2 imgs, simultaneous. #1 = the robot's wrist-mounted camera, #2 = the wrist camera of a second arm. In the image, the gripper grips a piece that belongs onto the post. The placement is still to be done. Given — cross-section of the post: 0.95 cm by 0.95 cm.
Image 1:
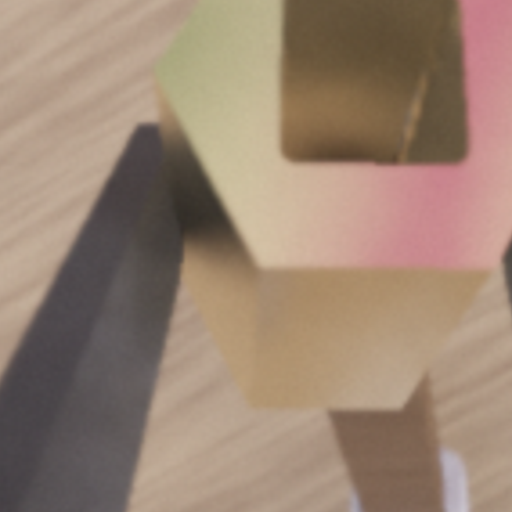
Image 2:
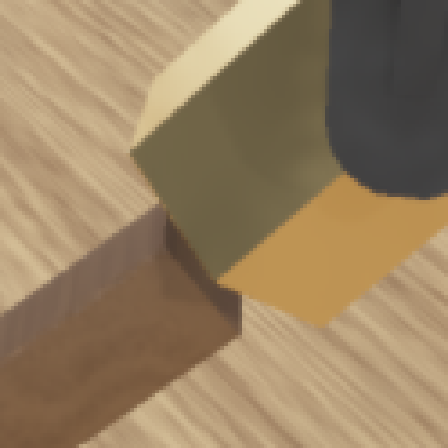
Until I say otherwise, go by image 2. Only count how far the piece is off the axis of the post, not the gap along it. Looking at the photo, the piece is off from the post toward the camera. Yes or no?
No

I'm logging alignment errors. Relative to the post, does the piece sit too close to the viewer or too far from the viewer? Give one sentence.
It sits too far from the viewer.

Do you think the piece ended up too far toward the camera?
No

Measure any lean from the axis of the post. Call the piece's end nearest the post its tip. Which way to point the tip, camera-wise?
Toward the camera.

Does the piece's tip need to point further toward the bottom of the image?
No

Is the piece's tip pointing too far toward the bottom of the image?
Yes

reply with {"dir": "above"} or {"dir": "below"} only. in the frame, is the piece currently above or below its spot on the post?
{"dir": "above"}
